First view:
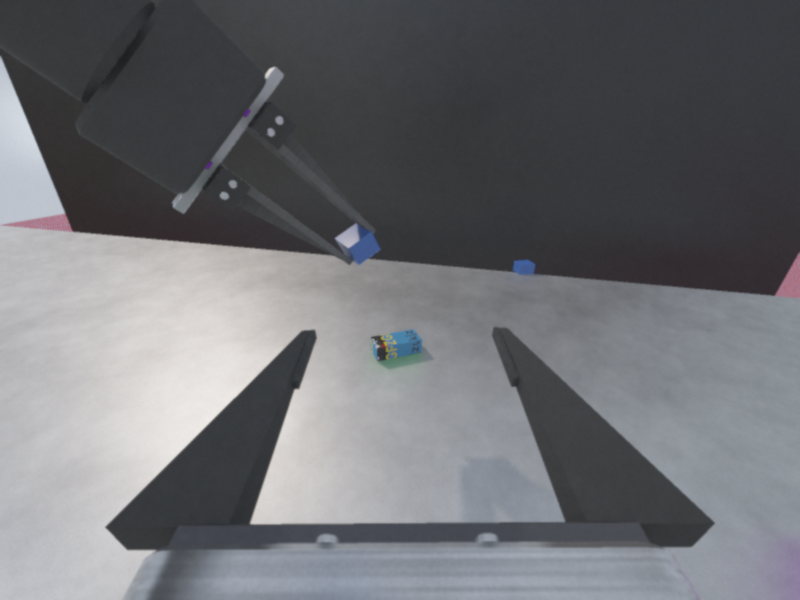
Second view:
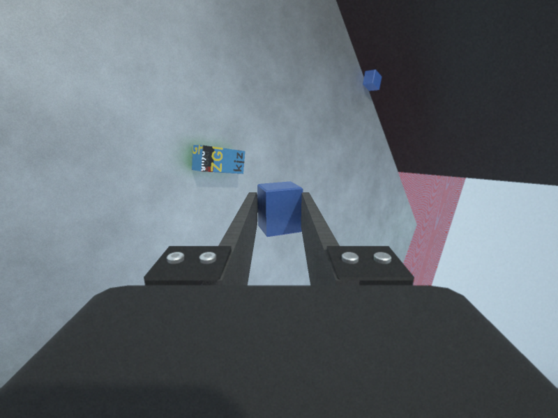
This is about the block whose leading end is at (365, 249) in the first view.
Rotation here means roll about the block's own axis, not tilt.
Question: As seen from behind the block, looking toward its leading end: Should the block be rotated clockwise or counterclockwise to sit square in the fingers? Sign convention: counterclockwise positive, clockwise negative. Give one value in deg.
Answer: -20
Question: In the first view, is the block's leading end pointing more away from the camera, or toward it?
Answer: Toward
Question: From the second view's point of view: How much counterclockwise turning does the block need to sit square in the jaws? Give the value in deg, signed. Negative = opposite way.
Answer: -20
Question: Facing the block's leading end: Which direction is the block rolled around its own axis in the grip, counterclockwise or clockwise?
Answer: Clockwise
